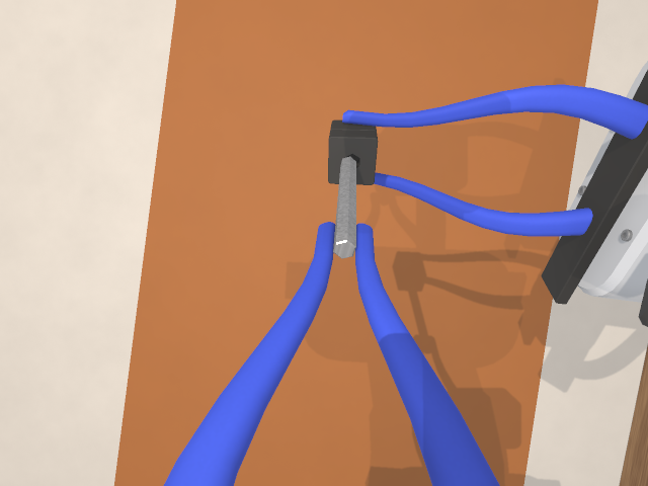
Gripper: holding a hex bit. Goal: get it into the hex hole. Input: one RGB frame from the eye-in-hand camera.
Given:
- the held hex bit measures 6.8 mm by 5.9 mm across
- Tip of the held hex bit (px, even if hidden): [348, 163]
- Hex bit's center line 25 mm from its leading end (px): [347, 190]
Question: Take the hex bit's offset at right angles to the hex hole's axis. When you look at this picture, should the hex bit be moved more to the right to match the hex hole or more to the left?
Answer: right
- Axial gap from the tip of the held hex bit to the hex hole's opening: 1 mm
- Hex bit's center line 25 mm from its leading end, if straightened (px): [347, 190]
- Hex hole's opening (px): [352, 162]
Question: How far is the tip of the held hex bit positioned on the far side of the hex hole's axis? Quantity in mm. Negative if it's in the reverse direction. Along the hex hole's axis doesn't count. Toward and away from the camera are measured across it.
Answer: 0
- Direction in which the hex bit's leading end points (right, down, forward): [0.07, -0.56, 0.82]
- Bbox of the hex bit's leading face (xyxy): [341, 157, 354, 169]
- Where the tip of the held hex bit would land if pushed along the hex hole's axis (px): [348, 162]
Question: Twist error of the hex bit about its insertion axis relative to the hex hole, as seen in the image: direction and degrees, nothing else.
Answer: clockwise 12°
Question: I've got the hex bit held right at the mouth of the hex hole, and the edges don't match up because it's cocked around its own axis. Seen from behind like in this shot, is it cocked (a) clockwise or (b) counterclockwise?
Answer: a
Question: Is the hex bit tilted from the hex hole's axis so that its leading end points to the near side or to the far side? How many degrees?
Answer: 0°
